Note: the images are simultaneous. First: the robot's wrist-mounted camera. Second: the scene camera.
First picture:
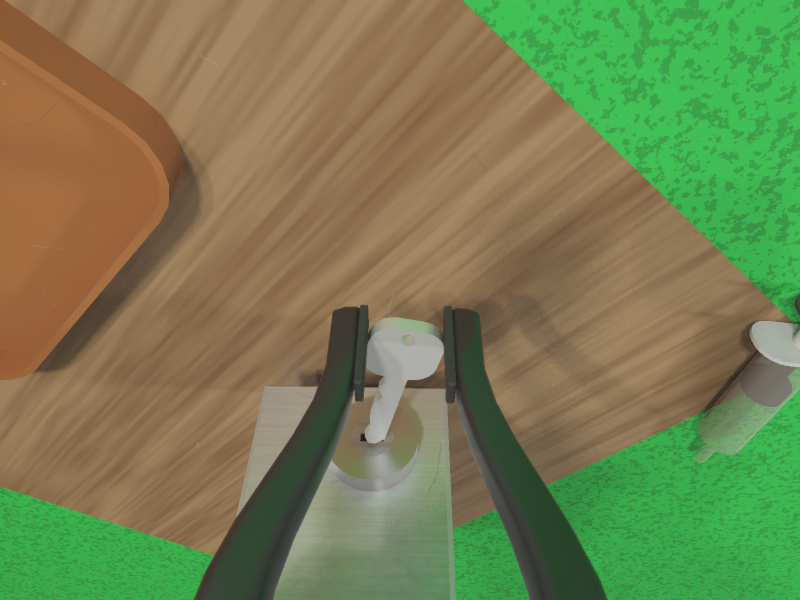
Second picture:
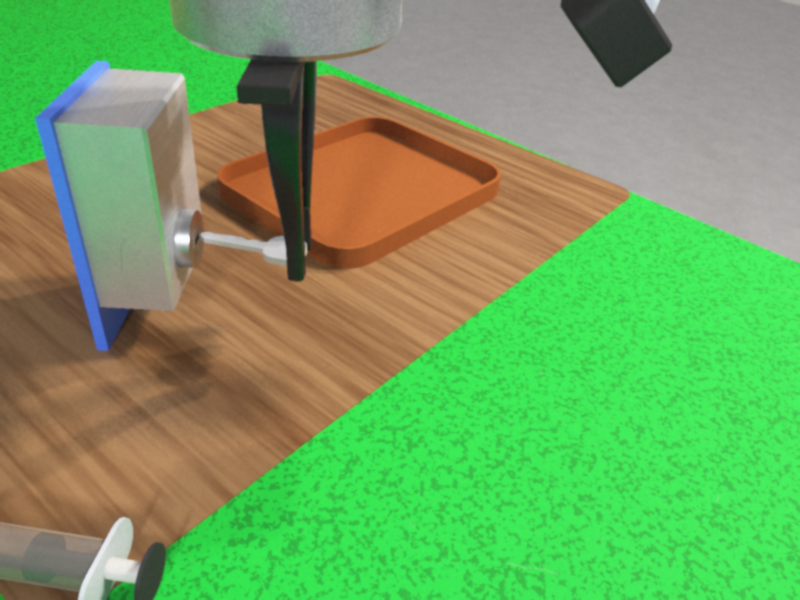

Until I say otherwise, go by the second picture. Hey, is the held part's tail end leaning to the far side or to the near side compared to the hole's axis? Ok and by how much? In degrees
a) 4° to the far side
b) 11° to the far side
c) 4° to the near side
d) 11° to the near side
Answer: d

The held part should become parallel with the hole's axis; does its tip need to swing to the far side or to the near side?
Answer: Near side

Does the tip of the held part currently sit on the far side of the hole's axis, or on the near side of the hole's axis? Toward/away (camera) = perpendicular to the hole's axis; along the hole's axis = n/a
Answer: Near side

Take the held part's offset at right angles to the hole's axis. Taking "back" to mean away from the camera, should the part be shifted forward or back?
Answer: back

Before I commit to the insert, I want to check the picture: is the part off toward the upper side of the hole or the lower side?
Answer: It's off toward the upper side in the picture.

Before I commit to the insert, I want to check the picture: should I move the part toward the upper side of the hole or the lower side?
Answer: Move it toward the lower side in the picture.

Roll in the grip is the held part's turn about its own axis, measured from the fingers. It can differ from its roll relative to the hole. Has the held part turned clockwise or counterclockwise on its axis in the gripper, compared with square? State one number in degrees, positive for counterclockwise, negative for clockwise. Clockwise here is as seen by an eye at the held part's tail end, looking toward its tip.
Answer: 0

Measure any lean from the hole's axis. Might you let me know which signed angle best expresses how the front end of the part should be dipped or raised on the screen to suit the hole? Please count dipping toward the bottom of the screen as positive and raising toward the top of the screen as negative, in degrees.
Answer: +7°

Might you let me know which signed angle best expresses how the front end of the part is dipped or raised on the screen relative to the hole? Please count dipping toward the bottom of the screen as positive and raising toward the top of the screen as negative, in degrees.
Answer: -7°

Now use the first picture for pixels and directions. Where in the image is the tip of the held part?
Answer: [371, 439]

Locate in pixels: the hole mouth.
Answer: [372, 437]

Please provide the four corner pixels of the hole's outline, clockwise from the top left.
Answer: [360, 433], [383, 433], [383, 441], [360, 441]

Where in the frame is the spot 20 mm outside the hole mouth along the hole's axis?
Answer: [369, 396]

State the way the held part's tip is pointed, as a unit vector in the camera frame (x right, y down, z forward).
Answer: [-0.22, 0.69, 0.69]

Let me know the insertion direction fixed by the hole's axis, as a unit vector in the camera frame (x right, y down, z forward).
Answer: [0.00, 0.71, 0.70]

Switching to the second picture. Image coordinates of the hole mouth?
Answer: [196, 239]

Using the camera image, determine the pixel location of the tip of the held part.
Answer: [201, 235]

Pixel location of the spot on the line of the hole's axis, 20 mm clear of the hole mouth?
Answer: [239, 241]

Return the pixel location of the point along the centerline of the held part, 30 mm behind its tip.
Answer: [262, 246]

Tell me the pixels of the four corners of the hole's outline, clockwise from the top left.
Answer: [198, 232], [198, 237], [195, 245], [194, 240]

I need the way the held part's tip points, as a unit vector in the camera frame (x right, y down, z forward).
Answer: [-0.97, -0.18, 0.14]

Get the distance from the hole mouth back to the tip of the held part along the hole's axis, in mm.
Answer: 2.4 mm

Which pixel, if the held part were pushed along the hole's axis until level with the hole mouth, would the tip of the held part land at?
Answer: [196, 235]

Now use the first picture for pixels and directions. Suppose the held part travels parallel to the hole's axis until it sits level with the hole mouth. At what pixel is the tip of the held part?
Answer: [371, 443]

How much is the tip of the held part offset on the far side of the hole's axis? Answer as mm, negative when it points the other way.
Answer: -2.2

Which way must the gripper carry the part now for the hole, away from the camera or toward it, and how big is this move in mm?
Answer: Away from the camera, 2.2 mm.
